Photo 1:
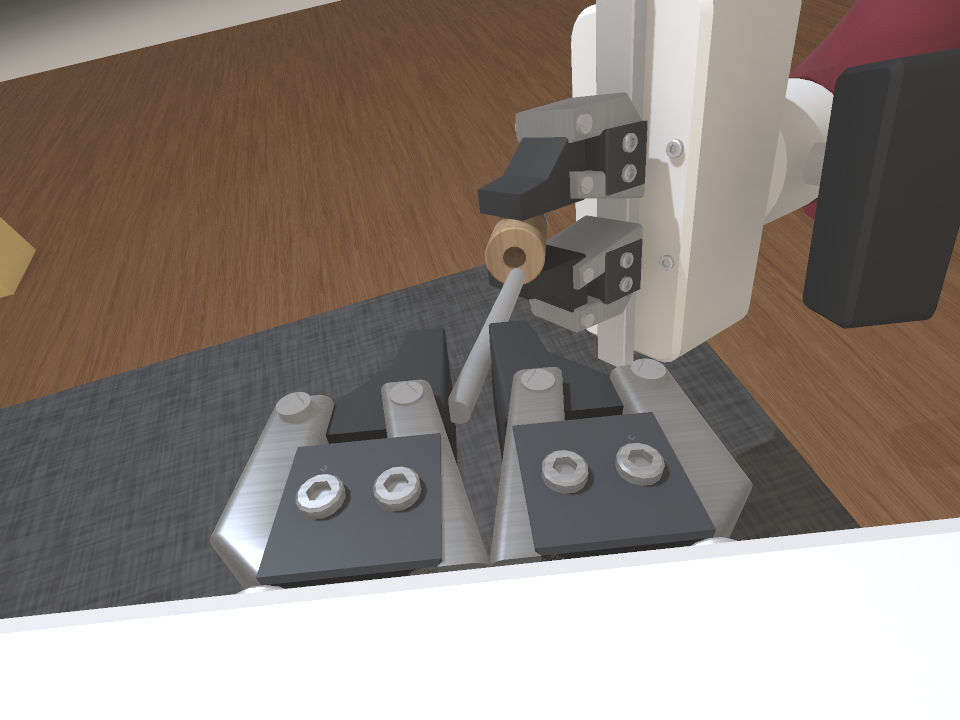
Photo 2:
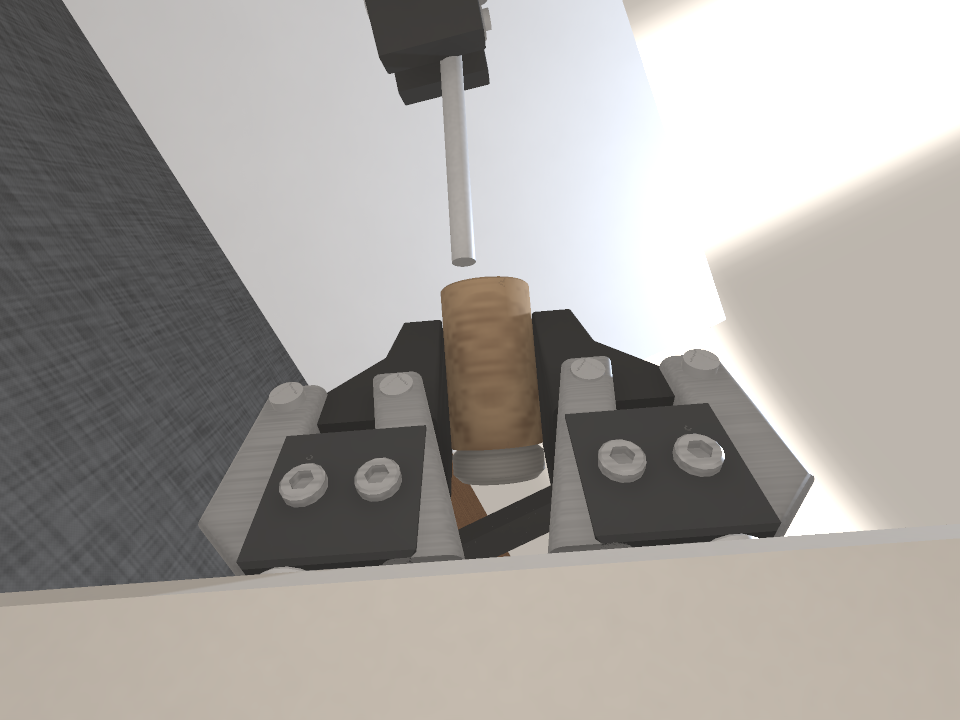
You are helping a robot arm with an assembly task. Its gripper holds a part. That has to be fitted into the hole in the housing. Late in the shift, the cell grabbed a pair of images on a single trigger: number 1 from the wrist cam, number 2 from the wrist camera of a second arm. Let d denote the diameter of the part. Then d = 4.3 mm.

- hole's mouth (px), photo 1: (514, 257)
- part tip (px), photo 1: (517, 276)
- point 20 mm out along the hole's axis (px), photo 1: (507, 287)
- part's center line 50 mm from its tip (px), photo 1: (469, 383)
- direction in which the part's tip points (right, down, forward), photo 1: [0.22, -0.51, 0.83]
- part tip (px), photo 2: (463, 262)
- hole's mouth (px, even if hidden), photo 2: (484, 288)
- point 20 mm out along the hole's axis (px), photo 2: (475, 181)
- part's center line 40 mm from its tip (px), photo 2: (451, 67)
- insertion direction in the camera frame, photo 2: [0.08, 0.99, -0.10]
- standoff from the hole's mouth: 4.8 mm
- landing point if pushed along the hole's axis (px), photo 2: (465, 288)
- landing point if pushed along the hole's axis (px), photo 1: (518, 269)
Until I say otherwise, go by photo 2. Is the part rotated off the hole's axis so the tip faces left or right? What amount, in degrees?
left, 1°
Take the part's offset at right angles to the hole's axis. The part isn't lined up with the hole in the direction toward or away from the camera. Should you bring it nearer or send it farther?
Farther
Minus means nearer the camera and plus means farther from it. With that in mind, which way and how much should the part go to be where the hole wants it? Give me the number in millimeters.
+0.7 mm
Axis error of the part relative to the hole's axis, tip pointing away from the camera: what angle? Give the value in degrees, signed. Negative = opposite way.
-5
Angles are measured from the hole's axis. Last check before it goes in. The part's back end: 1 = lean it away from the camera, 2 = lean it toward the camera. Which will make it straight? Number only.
2
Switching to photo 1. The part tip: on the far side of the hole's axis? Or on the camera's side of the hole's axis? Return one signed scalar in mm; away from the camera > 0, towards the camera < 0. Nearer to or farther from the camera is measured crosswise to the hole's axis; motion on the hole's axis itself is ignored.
2.9
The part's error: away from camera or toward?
Away from the camera.
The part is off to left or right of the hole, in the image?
Right
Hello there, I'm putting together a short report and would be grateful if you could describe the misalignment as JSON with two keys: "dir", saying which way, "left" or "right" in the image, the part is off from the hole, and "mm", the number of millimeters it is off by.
{"dir": "right", "mm": 1.7}
